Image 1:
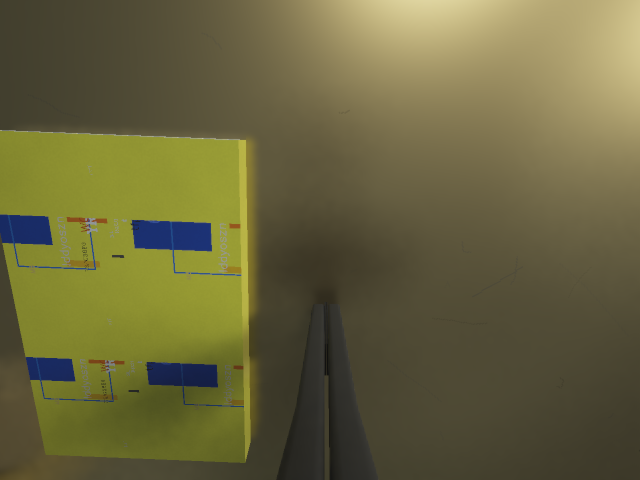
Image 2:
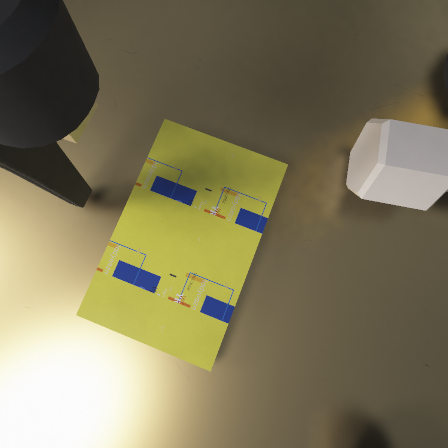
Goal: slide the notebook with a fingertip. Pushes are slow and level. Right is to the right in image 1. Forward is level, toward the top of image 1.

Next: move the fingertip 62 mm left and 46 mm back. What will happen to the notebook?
It slides, and turns clockwise by about 20° (seen from above).

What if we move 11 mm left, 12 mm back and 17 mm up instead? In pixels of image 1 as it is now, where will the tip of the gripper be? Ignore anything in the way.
(297, 362)
